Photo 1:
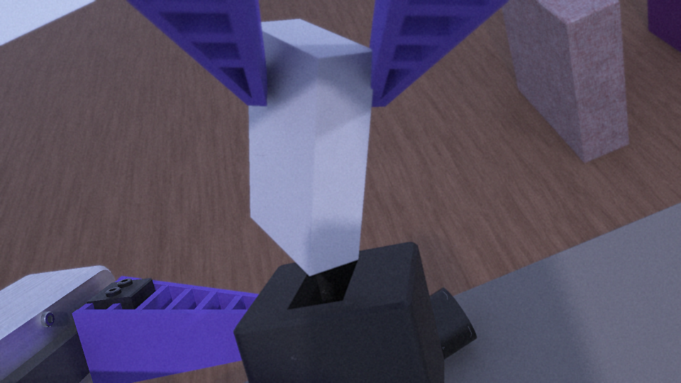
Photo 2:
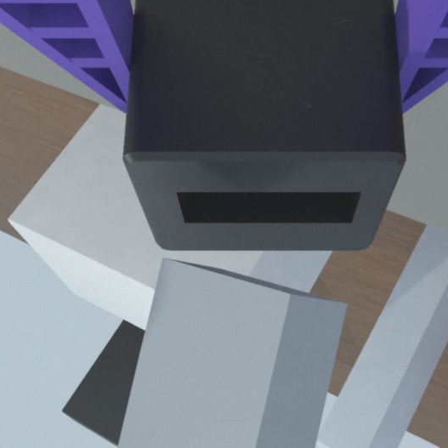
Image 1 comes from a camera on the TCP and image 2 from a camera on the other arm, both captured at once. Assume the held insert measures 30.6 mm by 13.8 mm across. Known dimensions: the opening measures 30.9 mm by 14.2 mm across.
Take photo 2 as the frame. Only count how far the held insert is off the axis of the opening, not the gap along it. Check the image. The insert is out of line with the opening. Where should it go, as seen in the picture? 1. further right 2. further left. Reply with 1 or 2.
1
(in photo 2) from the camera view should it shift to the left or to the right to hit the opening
to the right
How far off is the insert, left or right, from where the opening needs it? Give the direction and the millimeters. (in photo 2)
3 mm left
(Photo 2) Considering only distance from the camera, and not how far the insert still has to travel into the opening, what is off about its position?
It is too close to the camera
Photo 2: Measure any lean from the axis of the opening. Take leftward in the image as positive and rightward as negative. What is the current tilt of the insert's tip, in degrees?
-13°
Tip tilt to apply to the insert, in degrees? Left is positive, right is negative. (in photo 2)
+13°
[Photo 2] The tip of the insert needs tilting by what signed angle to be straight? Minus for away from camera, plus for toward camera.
-20°
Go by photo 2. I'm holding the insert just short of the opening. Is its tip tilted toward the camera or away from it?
Toward the camera.
